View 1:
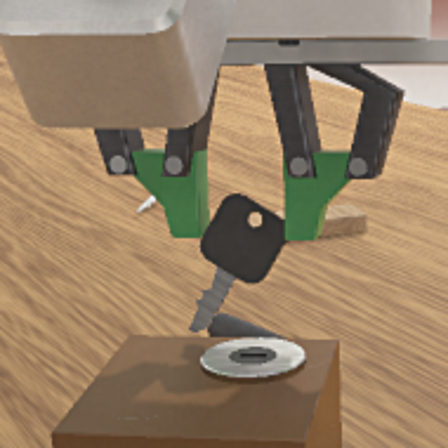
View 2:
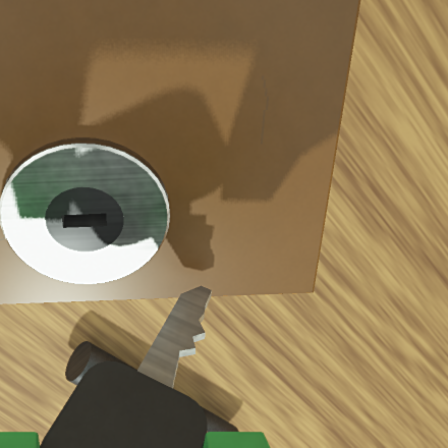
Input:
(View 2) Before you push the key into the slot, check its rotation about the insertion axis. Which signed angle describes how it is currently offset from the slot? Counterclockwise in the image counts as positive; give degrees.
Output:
-3°
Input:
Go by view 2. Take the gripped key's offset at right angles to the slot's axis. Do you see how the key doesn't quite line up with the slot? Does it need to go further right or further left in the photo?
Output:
It needs to go further left.
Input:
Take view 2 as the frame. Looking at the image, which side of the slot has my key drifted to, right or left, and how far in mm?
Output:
Right, 18.8 mm
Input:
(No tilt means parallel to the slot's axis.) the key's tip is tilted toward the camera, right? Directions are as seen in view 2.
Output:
yes
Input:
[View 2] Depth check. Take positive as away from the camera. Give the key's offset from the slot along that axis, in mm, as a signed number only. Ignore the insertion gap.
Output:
+15.7
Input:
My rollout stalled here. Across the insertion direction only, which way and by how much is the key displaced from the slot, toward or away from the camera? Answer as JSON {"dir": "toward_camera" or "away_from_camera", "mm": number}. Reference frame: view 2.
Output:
{"dir": "away_from_camera", "mm": 15.7}
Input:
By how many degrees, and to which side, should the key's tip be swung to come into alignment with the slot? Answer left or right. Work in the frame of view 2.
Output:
31 degrees, left
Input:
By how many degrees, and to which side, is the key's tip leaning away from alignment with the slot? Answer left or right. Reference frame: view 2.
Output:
31 degrees, right
